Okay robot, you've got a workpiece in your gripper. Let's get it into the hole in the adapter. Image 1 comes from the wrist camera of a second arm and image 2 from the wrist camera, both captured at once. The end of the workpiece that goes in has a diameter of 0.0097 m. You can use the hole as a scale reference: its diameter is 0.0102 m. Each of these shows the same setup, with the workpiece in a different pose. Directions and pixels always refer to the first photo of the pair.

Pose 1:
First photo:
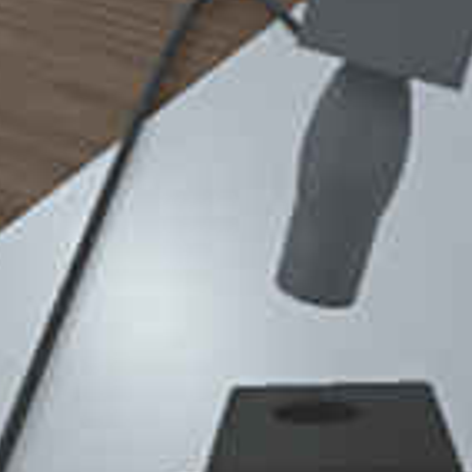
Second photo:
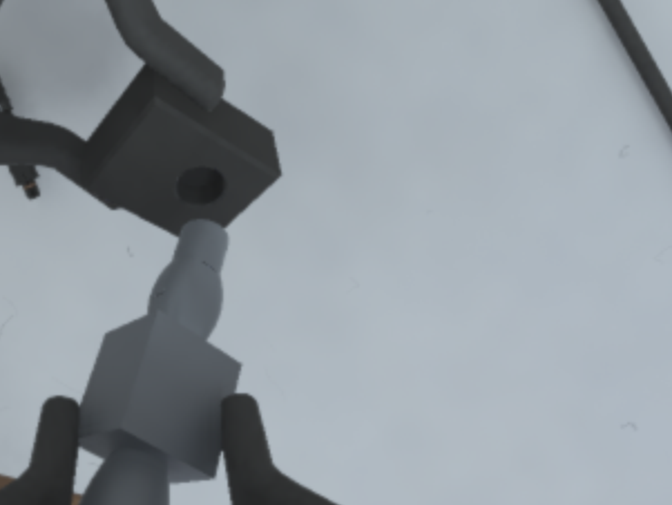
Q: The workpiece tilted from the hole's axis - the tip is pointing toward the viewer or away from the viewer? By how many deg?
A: away, 9°
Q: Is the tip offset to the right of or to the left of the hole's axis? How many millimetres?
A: 0.0 mm

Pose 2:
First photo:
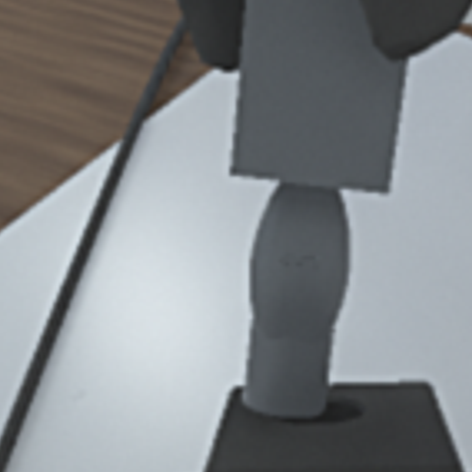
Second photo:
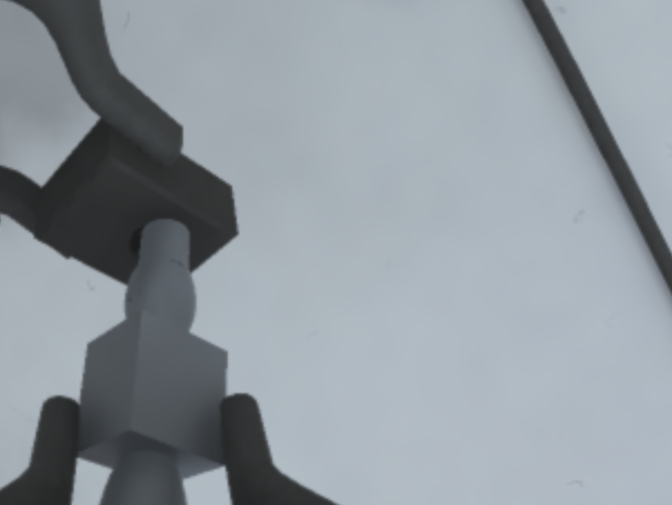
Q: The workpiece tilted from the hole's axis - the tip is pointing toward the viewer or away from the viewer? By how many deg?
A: 0°
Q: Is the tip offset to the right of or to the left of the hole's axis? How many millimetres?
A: left, 4.1 mm
